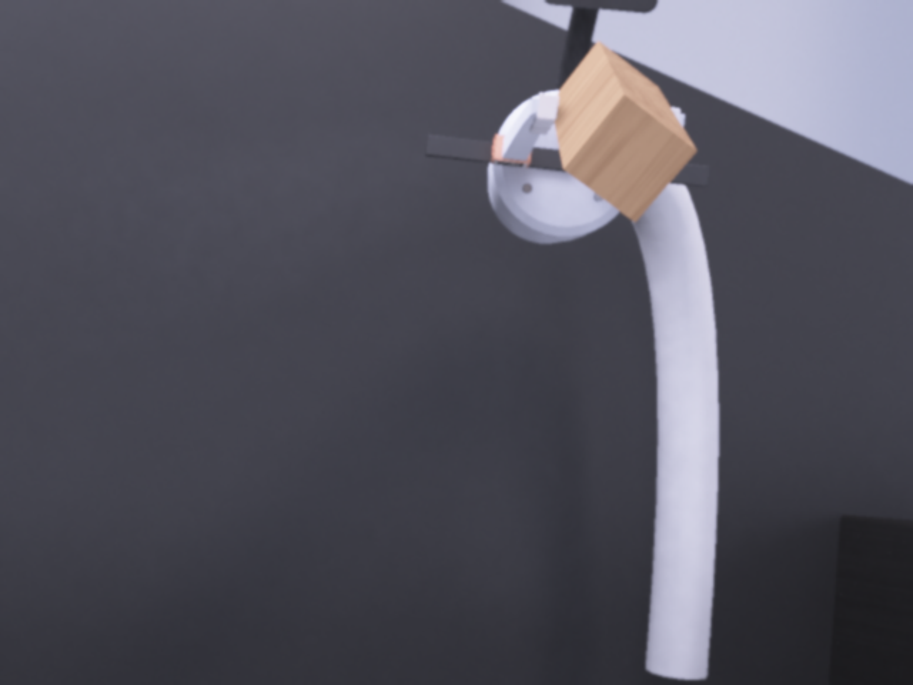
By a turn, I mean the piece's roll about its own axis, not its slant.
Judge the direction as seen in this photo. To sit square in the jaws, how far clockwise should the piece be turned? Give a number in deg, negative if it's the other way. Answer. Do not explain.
-30

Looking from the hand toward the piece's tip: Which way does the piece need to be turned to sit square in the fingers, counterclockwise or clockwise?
clockwise

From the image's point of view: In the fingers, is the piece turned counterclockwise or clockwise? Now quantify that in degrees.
clockwise, 30°

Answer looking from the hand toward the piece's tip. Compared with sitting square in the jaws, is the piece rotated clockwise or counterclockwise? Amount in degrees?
counterclockwise, 30°
